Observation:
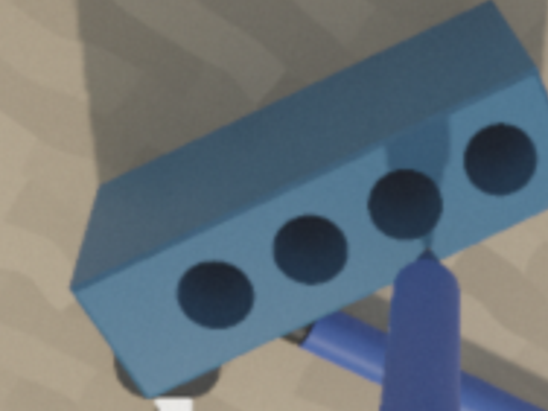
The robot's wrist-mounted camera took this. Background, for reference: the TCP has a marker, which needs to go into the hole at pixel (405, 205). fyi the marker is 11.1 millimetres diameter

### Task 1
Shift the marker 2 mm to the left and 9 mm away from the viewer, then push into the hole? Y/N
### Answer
No. That move goes the wrong way. Swing the marker's tail end 7° to the right, pivoting on its leading end. Move the marker 2 mm to the left and 9 mm toward the viewer. Then push it straight in.
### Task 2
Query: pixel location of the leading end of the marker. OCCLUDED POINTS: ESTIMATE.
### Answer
(428, 250)
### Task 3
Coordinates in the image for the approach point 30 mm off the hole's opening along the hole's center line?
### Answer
(422, 270)
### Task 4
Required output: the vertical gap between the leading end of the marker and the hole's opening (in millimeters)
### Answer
0
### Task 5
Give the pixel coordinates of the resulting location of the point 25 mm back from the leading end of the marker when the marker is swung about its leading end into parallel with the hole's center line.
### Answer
(444, 306)
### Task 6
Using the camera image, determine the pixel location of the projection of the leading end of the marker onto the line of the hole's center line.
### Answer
(405, 205)
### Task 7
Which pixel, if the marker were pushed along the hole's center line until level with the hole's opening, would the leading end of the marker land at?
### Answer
(428, 249)
